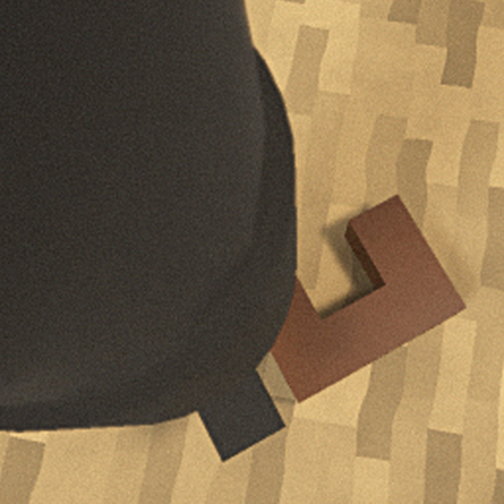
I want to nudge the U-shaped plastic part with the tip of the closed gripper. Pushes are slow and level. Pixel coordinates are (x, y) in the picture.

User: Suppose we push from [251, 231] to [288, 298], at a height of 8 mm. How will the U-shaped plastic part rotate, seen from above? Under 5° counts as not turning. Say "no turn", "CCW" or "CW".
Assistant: CCW
